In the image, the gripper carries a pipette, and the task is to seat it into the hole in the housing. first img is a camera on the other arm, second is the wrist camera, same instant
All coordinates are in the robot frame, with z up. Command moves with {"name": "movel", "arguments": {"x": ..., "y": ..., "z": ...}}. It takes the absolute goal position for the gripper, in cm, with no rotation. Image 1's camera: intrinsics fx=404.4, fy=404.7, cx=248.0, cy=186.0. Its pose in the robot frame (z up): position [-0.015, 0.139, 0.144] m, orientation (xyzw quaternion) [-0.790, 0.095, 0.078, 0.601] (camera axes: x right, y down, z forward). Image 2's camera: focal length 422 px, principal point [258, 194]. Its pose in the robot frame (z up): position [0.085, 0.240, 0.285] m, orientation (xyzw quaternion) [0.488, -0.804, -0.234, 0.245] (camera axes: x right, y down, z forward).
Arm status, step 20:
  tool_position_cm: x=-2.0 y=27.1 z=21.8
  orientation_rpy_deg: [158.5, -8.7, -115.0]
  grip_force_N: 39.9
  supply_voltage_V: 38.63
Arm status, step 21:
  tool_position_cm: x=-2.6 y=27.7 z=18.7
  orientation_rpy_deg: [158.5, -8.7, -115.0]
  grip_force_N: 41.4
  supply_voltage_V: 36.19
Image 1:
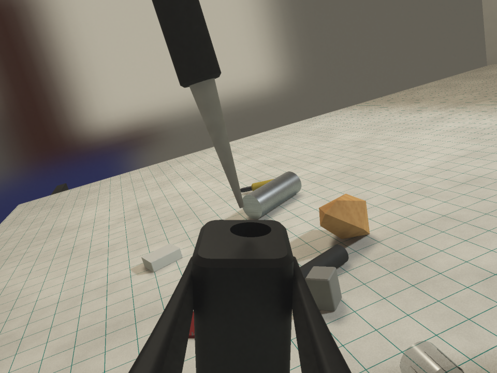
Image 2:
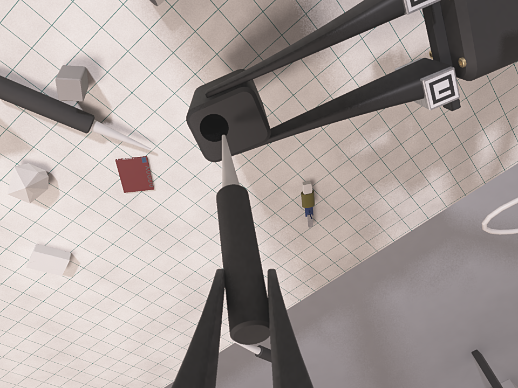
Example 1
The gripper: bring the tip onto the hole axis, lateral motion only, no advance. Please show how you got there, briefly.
Now at x=-2.6 y=27.7 z=18.7
Move by x=0.3 y=0.4 z=-0.1
x: -2.6 + 0.3 = -2.3
y: 27.7 + 0.4 = 28.1
z: 18.7 - 0.1 = 18.6
Answer: {"name": "movel", "arguments": {"x": -2.3, "y": 28.1, "z": 18.6}}

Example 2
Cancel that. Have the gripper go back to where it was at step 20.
{"name": "movel", "arguments": {"x": -2.0, "y": 27.1, "z": 21.8}}

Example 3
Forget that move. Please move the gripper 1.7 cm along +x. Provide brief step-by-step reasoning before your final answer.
Now at x=-2.6 y=27.7 z=18.7
Move by x=1.7 y=0.0 z=0.0
x: -2.6 + 1.7 = -0.9
y: 27.7 + 0.0 = 27.7
z: 18.7 + 0.0 = 18.7
Answer: {"name": "movel", "arguments": {"x": -0.9, "y": 27.7, "z": 18.7}}
